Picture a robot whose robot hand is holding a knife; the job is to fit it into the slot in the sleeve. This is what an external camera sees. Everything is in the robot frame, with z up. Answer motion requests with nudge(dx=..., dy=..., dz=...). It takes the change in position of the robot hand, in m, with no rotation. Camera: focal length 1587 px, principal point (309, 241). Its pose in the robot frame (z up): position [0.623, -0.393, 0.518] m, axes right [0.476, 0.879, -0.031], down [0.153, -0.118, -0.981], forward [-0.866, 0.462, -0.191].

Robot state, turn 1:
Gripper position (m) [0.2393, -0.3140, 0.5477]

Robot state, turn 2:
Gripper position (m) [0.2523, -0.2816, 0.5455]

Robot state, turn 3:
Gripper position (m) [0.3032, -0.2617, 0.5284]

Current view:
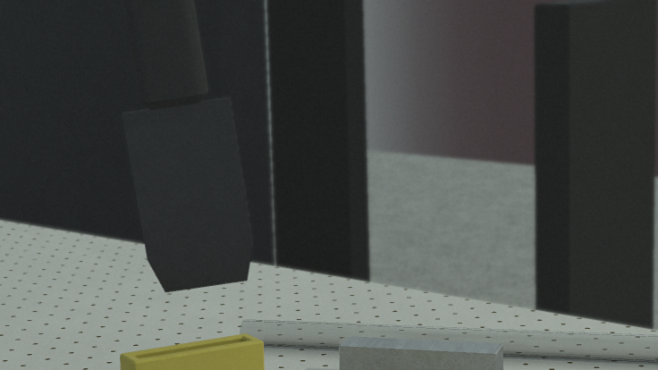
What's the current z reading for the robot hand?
0.5284 m
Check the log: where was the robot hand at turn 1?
[0.2393, -0.3140, 0.5477]
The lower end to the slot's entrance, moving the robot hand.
nudge(dx=0.0079, dy=-0.0075, dz=-0.0111)
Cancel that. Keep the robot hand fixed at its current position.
nudge(dx=0.0000, dy=0.0000, dz=0.0000)
